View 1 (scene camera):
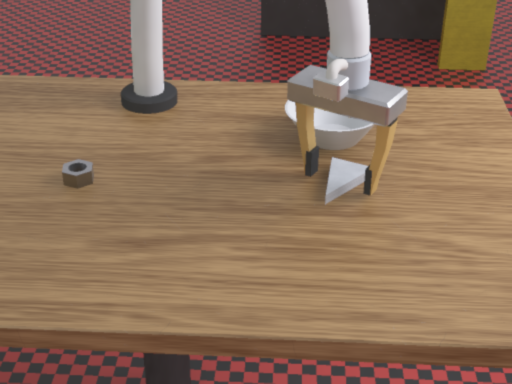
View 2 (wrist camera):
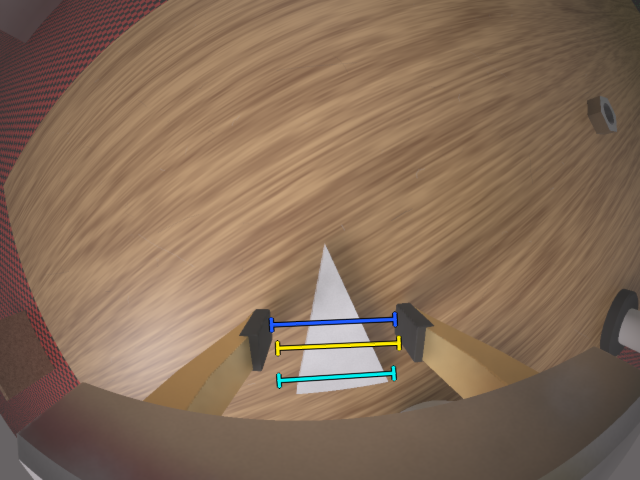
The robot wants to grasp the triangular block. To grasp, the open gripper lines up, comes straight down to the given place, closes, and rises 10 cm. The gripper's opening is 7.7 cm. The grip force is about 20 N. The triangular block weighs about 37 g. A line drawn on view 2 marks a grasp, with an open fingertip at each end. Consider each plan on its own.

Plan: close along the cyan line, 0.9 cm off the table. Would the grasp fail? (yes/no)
no

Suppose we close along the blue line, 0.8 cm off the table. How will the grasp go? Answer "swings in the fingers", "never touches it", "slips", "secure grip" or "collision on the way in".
secure grip
